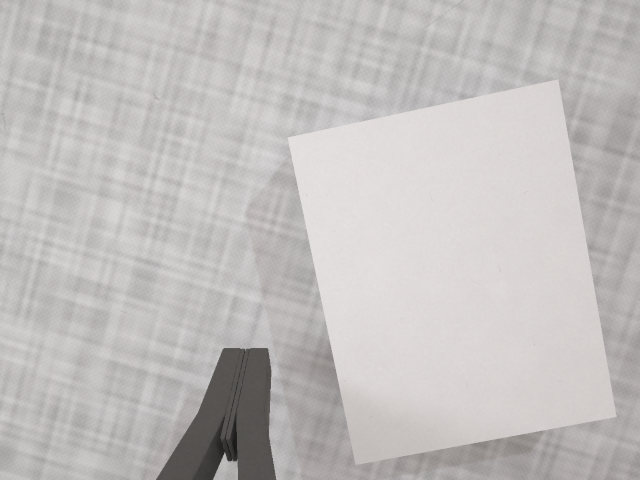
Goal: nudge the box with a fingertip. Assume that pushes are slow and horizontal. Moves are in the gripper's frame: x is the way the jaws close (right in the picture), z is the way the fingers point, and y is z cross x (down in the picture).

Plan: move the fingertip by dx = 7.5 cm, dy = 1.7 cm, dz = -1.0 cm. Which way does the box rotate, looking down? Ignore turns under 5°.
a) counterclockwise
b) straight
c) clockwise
a

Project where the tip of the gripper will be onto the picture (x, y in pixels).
(463, 416)

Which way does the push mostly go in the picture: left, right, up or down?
right

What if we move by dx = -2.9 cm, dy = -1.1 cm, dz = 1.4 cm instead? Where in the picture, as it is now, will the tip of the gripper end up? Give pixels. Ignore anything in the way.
(170, 308)

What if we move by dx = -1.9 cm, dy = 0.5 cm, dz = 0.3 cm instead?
(198, 361)

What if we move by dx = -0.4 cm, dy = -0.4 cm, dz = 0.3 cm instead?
(236, 345)

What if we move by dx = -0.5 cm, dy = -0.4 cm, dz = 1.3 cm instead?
(239, 324)
